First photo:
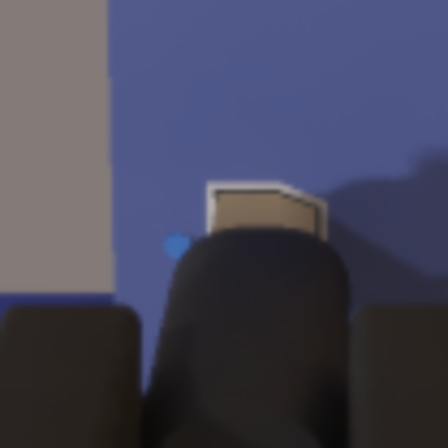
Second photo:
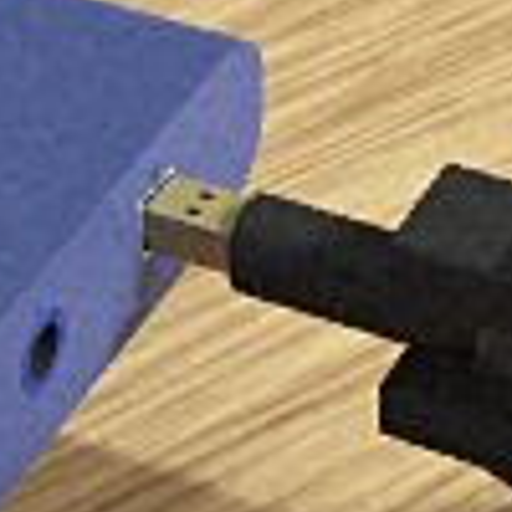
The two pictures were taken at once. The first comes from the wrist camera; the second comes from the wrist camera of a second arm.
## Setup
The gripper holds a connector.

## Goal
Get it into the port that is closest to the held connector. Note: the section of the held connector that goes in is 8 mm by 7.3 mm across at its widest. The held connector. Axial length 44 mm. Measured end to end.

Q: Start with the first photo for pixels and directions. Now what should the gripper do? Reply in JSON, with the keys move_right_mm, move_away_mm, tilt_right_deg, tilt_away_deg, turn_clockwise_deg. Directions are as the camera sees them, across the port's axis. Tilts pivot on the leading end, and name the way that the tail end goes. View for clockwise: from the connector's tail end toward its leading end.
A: {"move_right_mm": 0.0, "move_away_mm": 0.1, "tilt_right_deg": 0, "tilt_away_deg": 0, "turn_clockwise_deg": 0}
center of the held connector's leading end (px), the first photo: (266, 243)
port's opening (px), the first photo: (267, 244)
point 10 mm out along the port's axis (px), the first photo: (262, 288)
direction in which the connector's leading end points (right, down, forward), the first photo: [0.00, -0.23, 0.97]
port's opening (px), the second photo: (156, 214)
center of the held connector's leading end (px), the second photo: (158, 214)
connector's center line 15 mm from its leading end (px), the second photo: (268, 247)
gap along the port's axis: 0 mm
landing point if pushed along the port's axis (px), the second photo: (156, 214)
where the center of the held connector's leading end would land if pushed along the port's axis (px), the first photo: (267, 242)
